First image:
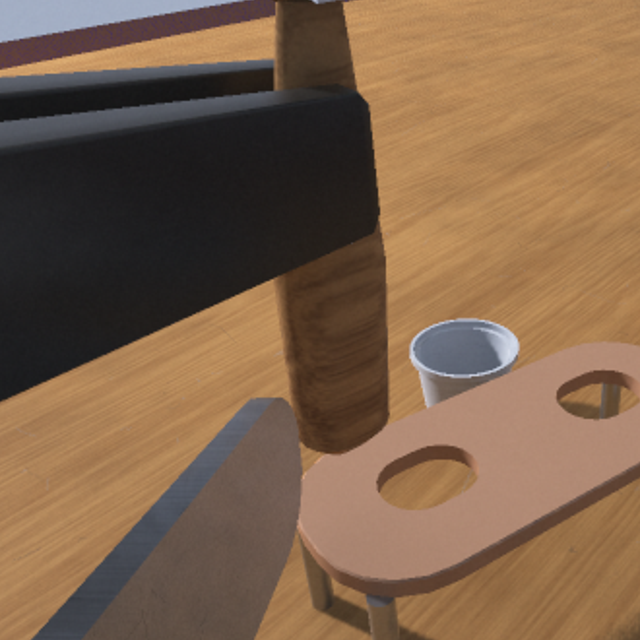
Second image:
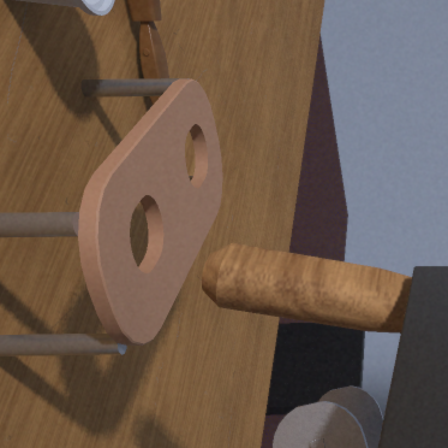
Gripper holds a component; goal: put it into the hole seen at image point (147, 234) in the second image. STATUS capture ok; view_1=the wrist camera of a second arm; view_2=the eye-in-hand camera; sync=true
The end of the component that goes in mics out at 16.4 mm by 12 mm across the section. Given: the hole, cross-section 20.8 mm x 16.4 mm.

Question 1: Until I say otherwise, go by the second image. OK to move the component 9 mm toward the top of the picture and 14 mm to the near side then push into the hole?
No. That move goes the wrong way. Swing the component's back end 11° toward the top of the picture and 4° to the near side, pivoting on its leading end. Move the component 9 mm toward the top of the picture and 14 mm to the far side. Then slide it straight in.
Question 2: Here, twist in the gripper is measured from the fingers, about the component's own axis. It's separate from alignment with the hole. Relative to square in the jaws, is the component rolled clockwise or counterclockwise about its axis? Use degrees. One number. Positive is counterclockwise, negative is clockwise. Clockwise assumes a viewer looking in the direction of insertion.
0
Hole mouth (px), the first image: (428, 475)
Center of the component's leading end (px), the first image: (343, 435)
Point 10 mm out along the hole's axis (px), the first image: (425, 436)
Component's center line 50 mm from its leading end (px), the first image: (323, 185)
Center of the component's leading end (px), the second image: (208, 271)
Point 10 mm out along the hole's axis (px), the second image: (189, 233)
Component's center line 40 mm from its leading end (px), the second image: (385, 301)
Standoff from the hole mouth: 18 mm
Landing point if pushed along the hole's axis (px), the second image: (125, 272)
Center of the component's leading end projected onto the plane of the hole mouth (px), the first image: (355, 513)
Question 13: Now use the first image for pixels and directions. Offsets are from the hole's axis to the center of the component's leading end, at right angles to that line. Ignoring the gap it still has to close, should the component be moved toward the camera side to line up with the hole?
No
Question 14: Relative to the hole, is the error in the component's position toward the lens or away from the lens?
Toward the lens
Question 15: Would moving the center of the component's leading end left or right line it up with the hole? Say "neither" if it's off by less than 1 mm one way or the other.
Right
